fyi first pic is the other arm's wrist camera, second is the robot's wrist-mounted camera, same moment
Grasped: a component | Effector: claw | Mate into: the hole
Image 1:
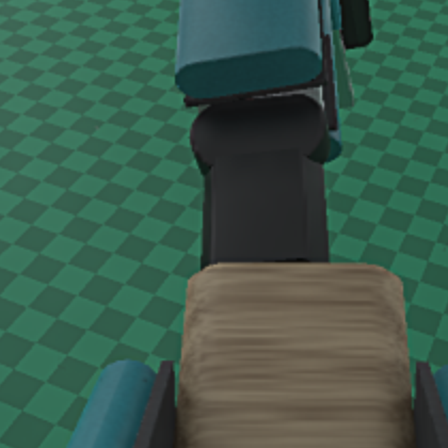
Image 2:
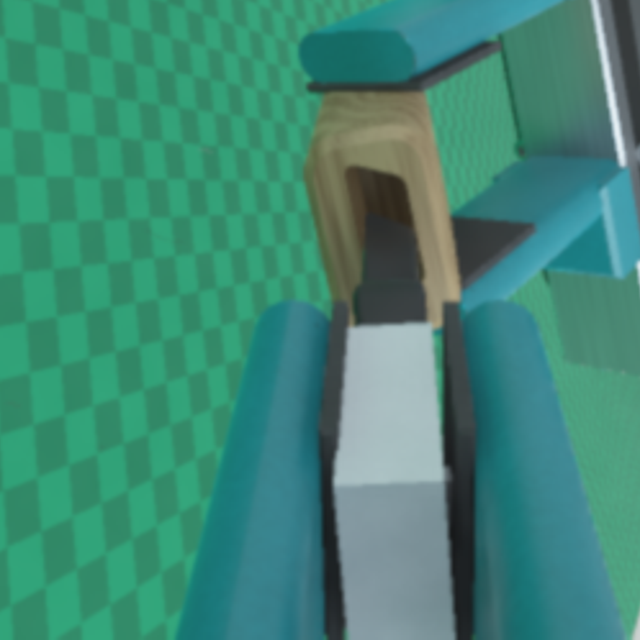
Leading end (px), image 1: (262, 273)
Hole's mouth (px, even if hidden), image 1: (298, 287)
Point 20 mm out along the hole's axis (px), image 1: (298, 172)
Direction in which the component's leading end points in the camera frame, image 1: [0.03, 0.79, -0.62]
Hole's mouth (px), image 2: (387, 234)
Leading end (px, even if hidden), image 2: (394, 277)
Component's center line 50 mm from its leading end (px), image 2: (397, 557)
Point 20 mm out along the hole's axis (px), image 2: (385, 302)
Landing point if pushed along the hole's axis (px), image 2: (394, 270)
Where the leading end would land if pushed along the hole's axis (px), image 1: (261, 287)
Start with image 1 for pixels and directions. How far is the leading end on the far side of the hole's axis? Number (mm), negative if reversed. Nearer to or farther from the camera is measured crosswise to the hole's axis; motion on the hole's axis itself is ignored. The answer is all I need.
0.2
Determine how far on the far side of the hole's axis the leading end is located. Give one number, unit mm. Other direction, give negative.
0.2
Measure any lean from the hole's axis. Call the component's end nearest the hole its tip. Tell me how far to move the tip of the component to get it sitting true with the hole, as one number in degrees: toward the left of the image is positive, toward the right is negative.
2°
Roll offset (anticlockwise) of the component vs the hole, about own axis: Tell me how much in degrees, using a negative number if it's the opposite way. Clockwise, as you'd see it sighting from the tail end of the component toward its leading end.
-7
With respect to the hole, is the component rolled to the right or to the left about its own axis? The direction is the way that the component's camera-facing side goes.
Left
